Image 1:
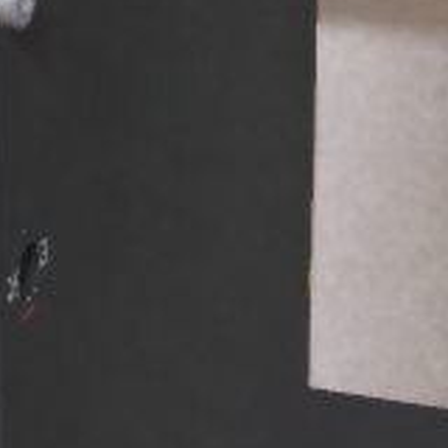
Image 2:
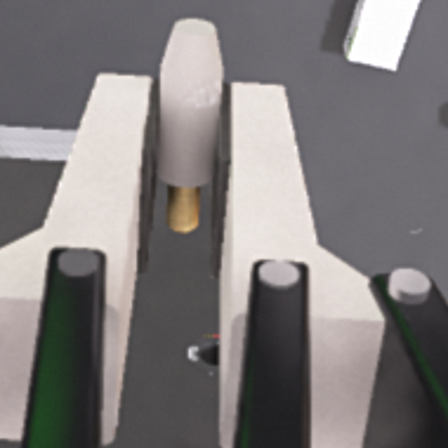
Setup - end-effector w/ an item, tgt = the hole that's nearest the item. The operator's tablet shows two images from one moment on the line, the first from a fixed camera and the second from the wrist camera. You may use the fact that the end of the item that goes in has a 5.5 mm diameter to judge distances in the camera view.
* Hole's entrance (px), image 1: [28, 271]
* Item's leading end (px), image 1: [307, 276]
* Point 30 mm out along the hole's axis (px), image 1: [306, 312]
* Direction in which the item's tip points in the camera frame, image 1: [-0.97, -0.13, 0.20]
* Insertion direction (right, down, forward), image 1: [-0.97, -0.13, 0.20]
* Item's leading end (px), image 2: [181, 225]
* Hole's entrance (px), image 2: [216, 353]
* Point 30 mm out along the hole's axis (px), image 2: [228, 218]
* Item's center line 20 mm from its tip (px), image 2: [188, 124]
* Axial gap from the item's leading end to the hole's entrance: 28.0 mm
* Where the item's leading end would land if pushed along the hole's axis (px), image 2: [173, 351]
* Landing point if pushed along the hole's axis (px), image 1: [55, 240]

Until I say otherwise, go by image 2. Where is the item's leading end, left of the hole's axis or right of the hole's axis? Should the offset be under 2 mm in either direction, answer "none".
Left
